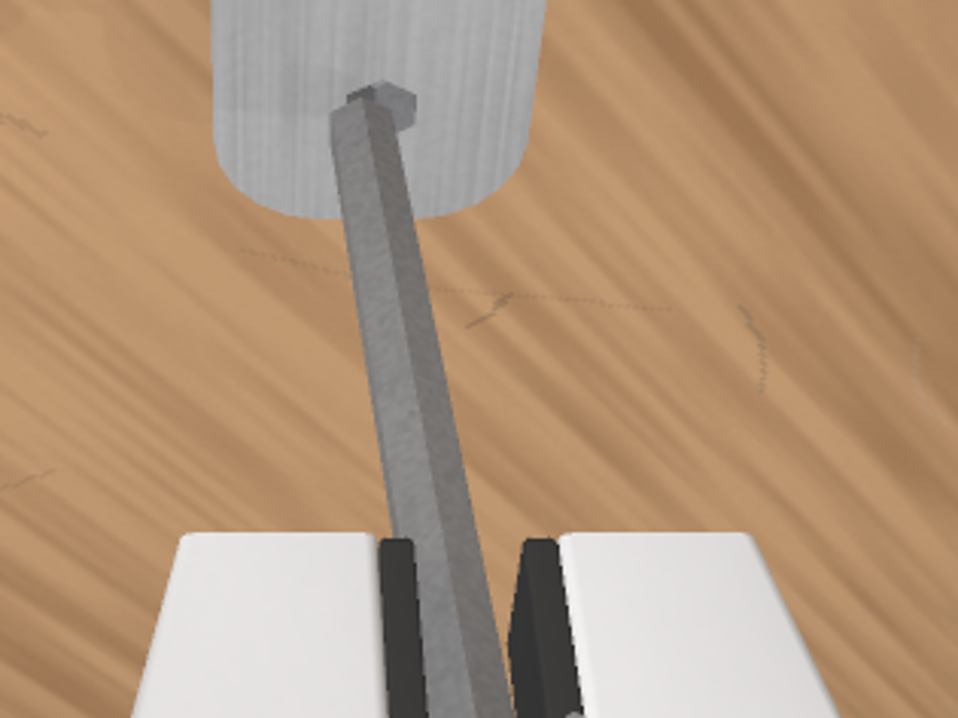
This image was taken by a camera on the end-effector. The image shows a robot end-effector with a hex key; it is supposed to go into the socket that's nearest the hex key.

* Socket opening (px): (380, 110)
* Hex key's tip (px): (359, 121)
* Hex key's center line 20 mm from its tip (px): (400, 345)
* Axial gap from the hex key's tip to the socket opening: 0.0028 m
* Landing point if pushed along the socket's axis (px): (357, 93)
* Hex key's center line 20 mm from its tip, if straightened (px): (375, 352)

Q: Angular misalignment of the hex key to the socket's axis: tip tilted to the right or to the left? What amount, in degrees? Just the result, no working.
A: 4 deg left

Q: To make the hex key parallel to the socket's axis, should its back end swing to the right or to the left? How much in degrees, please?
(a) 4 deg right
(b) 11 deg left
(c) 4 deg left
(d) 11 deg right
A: c

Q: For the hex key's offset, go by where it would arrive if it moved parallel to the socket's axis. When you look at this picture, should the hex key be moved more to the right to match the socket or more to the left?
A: right

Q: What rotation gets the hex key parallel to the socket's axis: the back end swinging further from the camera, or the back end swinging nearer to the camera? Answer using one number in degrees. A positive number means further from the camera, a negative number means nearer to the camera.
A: 1

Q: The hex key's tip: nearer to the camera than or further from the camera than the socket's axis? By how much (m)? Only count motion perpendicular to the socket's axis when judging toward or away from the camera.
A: 0.0016 m nearer

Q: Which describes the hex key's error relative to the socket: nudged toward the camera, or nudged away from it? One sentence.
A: It's nudged toward the camera.
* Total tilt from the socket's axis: 4 deg
